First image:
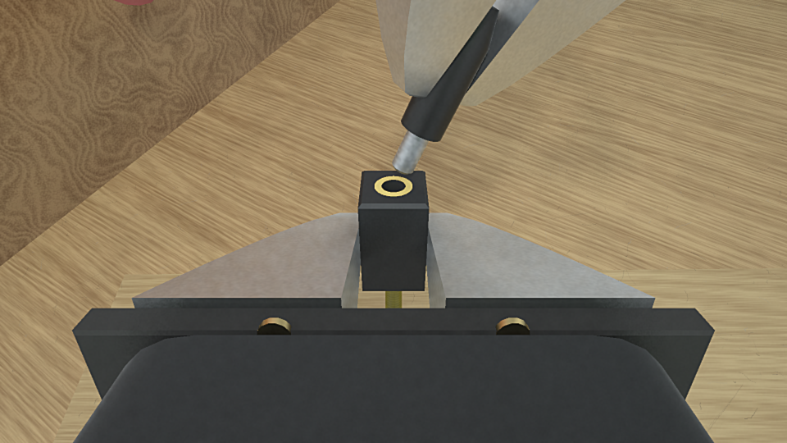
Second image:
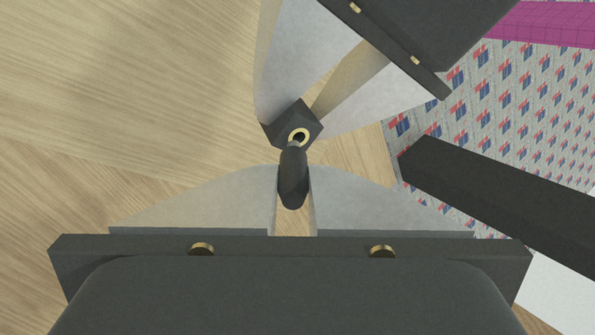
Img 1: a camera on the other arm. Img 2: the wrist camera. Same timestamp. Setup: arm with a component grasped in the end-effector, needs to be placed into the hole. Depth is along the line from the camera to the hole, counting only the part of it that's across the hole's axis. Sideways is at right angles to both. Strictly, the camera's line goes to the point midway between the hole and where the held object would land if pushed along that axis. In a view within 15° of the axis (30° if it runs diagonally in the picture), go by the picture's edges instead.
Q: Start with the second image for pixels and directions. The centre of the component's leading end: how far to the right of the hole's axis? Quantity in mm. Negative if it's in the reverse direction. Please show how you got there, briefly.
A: Tip at (293, 145), hole at (298, 137)
Gap along the axis ≈ 2.7 mm
Pushed straight in, it lands at (291, 141)
Its miss has a component of 8.6 px left
Scale that way ≈ 2.52 px/mm
Offset = 8.6 / 2.52 = 3.4 mm
=> -3.4

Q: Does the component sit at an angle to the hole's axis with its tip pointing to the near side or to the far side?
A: Far side
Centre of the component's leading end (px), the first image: (401, 169)
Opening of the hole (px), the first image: (393, 186)
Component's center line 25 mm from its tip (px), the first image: (449, 71)
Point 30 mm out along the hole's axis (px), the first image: (393, 56)
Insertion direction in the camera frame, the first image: [0.00, 0.81, 0.59]
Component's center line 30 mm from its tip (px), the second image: (293, 184)
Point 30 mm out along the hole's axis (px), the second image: (330, 186)
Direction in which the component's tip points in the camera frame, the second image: [0.00, -0.47, 0.88]
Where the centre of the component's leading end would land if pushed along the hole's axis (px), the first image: (401, 179)

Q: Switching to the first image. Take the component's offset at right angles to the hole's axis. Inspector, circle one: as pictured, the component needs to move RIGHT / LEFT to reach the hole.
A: Left

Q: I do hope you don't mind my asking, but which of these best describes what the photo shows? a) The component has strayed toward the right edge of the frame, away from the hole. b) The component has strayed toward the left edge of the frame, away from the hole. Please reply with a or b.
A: a
